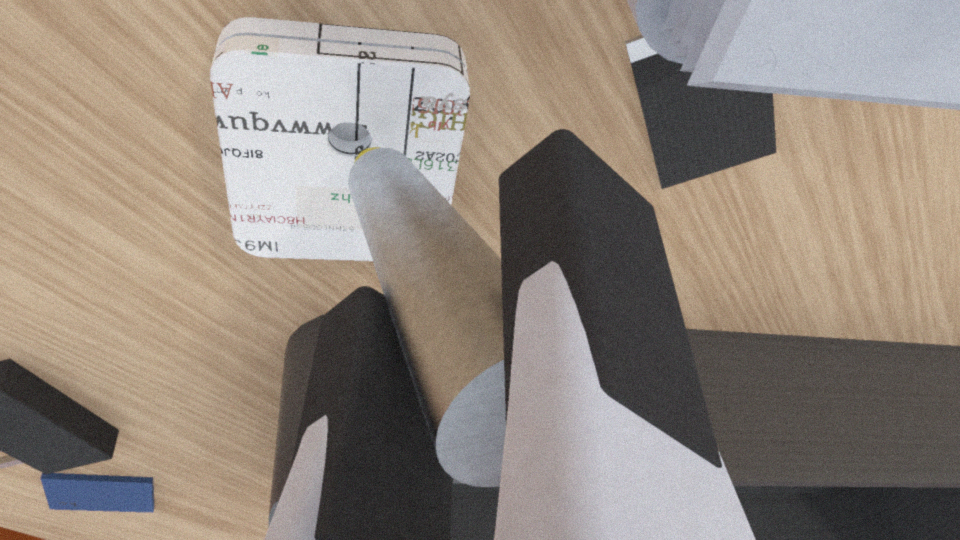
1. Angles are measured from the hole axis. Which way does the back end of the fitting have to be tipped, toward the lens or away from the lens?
Away from the lens
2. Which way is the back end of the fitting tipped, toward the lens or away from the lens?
Toward the lens
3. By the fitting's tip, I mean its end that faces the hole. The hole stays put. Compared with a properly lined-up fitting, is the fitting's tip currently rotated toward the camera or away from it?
The tip is rotated 17° away from the camera.
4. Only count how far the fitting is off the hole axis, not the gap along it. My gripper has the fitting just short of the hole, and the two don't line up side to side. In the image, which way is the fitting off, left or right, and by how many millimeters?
Right, 4 mm
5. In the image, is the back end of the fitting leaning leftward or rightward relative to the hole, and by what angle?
Rightward, 14°
